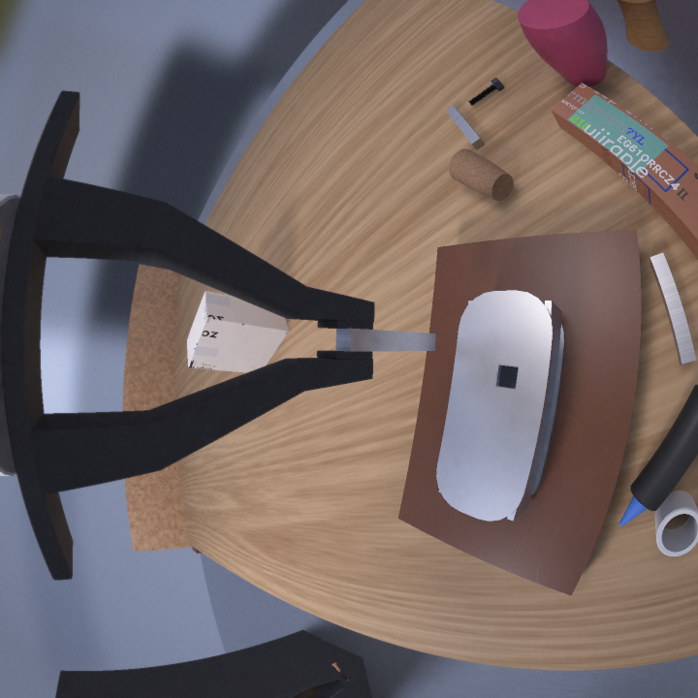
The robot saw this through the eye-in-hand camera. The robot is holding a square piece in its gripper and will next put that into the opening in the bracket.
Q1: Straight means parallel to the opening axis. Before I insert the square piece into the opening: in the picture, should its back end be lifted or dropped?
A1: Lifted

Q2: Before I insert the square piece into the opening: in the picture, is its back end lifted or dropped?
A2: Dropped

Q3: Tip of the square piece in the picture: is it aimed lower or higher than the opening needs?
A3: higher

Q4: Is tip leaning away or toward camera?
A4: away

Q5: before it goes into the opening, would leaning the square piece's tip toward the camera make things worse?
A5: no

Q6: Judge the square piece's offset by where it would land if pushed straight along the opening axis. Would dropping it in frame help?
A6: Yes

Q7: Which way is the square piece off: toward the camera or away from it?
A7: Away from the camera, 37.7 mm.

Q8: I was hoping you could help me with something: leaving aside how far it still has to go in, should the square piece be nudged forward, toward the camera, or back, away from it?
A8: forward

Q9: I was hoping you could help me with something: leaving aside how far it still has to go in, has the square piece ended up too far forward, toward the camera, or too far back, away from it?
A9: back
